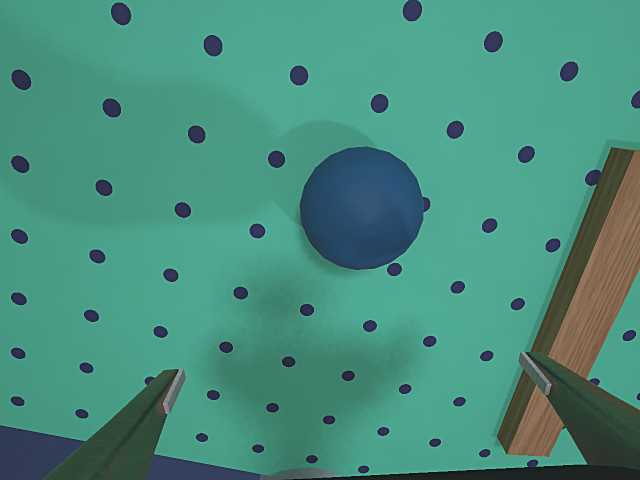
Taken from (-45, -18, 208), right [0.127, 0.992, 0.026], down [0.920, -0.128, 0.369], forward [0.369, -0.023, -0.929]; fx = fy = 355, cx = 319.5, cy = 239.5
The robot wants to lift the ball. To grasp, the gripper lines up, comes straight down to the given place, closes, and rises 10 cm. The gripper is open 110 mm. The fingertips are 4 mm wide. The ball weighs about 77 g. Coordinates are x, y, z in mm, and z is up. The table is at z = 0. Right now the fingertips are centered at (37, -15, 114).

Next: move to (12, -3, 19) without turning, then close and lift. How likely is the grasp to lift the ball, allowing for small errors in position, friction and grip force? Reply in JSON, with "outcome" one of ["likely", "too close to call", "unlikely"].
{"outcome": "likely"}

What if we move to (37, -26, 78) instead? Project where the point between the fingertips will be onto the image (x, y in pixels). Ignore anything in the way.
(317, 308)

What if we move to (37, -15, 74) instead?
(342, 299)

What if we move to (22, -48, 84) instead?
(256, 291)

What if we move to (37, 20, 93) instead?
(436, 315)

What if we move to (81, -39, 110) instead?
(301, 454)

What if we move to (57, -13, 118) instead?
(364, 417)

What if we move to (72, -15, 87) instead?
(353, 383)

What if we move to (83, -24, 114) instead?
(339, 463)
